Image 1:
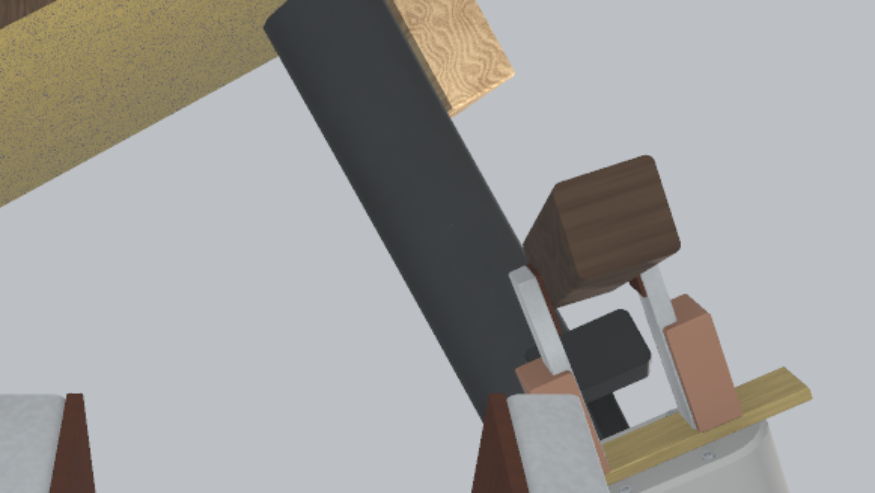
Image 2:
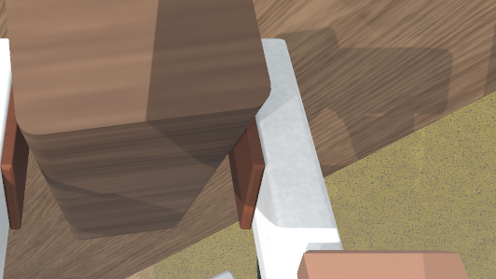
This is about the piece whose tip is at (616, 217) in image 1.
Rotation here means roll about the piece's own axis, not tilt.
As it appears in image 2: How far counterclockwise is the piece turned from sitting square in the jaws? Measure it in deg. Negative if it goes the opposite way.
7.4

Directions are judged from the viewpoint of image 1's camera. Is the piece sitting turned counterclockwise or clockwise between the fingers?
clockwise

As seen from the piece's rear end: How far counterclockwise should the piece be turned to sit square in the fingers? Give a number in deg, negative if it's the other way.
-7.4

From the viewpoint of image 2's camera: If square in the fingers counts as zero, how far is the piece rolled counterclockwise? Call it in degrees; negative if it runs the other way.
7.4
